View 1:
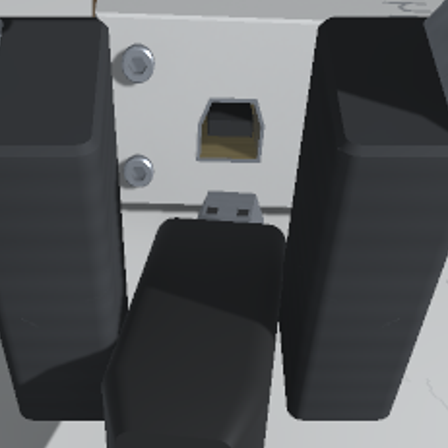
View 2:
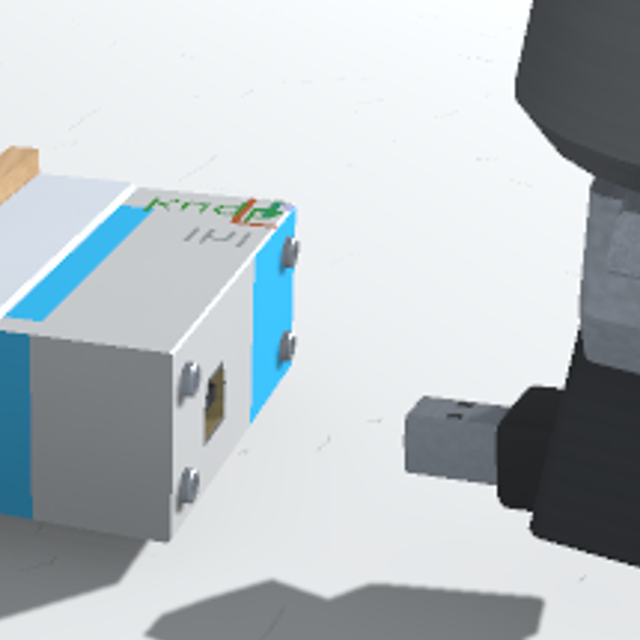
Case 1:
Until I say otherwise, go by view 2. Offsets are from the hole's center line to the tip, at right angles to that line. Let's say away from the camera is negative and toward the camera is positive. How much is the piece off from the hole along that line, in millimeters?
+1.3 mm
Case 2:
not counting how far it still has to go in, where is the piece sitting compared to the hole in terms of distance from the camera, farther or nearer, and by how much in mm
nearer, 1.3 mm
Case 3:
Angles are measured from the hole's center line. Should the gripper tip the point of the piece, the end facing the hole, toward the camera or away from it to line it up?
Toward the camera
